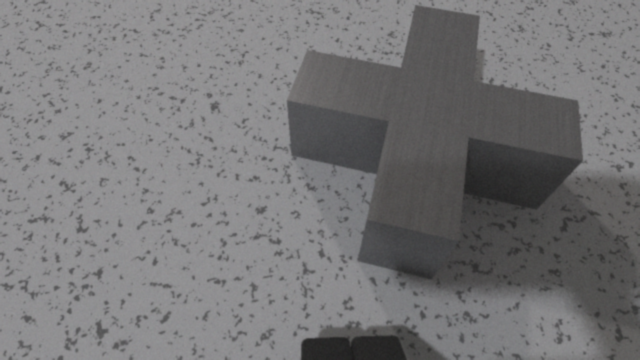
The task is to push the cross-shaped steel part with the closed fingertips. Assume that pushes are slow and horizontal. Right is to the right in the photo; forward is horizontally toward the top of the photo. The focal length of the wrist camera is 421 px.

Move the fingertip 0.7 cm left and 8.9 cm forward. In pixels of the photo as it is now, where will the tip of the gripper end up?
(321, 88)

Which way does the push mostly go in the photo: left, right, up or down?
up

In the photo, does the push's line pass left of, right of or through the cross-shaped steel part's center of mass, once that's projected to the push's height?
Left of it

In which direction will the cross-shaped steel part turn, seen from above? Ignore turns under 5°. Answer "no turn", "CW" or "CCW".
CW
